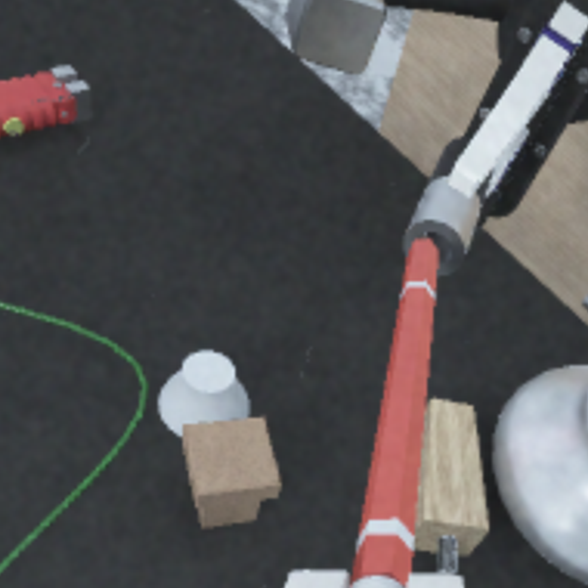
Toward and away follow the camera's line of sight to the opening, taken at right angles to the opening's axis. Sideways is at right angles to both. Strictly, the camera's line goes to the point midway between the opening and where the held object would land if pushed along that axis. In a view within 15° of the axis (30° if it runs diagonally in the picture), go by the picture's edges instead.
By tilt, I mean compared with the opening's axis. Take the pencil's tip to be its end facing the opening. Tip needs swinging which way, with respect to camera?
Toward the camera.

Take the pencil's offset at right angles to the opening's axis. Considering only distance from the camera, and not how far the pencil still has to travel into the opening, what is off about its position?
It is too close to the camera

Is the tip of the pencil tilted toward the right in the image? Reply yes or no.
no

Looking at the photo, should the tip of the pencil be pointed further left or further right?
It should be pointed further right.

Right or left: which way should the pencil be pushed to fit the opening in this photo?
It should be pushed to the right.
